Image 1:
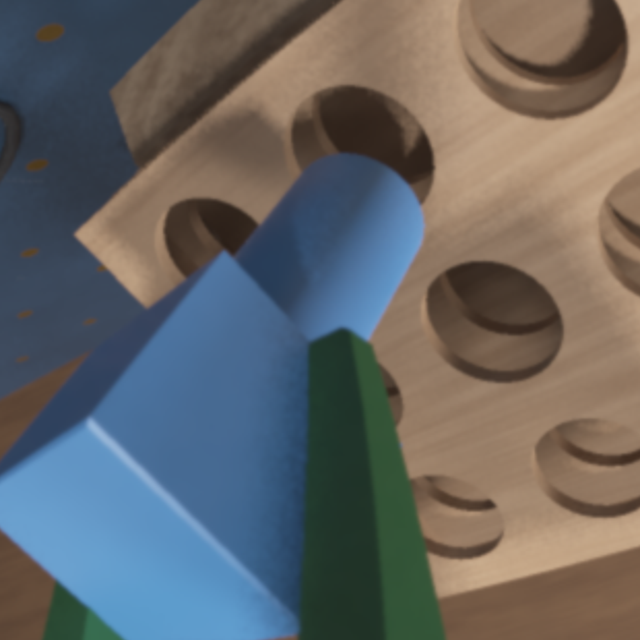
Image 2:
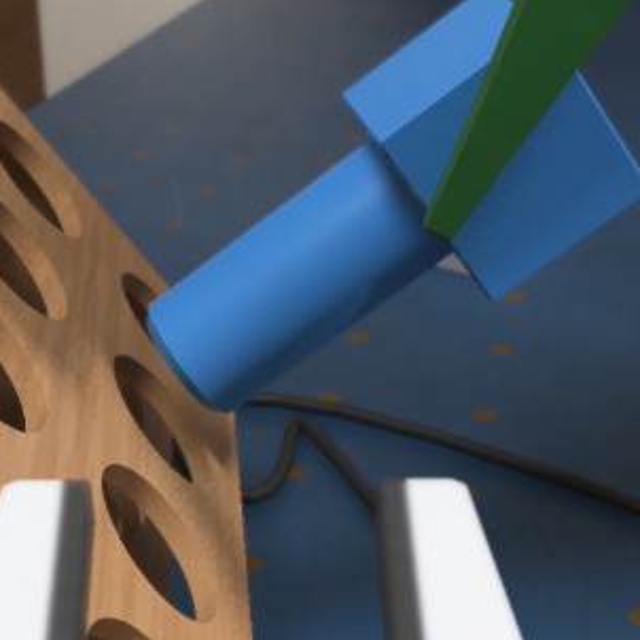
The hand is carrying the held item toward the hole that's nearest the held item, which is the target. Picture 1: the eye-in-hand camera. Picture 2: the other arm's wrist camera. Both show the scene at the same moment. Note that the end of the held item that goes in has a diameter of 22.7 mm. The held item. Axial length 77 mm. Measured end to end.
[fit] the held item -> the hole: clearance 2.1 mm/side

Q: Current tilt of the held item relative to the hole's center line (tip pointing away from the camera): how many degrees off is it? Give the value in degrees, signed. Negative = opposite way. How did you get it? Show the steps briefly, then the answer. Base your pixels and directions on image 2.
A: If it were straight, the held item would be seen about 75° from end-on
It's seen about 79° from end-on
Its back end leans 79 - 75 = 4° away from the camera, so its tip points toward the camera
Answer: -4
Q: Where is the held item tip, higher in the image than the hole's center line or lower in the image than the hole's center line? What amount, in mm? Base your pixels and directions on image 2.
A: higher, 5.8 mm
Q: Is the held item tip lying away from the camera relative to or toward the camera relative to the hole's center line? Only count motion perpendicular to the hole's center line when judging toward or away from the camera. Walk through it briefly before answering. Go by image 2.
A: Image 2: tip at (181, 365), hole at (163, 420)
Image 1: tip at (361, 209), hole at (357, 158)
Let g be the gap along the axis, d the offset away from image 2's camera, and s the offset downward in image 2
s ≈ -5.8 mm
In image 2 it looks 7.8 mm out along the axis: 0.96 g + 0.29 d = 7.8
In image 1 it looks 5.1 mm across the axis (right is positive): -0.64 d - 0.77 s = 5.1
Solving: g = 8.4 mm, d = -1.0 mm
Answer: toward
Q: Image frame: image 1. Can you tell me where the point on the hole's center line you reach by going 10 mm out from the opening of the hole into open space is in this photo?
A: (340, 184)
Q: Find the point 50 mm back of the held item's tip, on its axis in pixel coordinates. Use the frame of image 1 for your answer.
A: (229, 405)
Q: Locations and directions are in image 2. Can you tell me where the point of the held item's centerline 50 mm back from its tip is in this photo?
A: (426, 185)
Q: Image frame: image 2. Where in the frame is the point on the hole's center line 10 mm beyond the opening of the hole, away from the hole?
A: (209, 387)
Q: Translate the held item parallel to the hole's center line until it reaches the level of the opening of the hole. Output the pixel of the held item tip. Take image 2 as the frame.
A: (142, 393)
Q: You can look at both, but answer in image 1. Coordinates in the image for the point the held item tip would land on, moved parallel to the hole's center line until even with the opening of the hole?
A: (374, 186)
